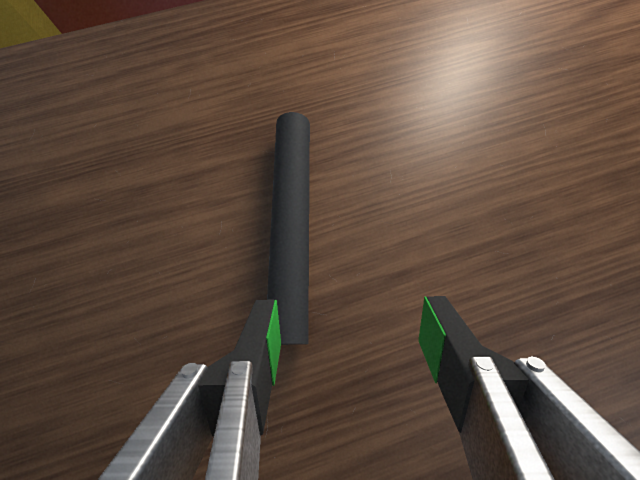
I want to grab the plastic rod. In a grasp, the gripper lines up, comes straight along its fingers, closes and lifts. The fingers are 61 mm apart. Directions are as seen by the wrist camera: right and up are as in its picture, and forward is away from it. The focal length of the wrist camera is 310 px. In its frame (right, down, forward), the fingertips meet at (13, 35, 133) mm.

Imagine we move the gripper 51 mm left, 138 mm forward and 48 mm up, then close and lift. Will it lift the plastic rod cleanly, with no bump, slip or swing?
Yes.
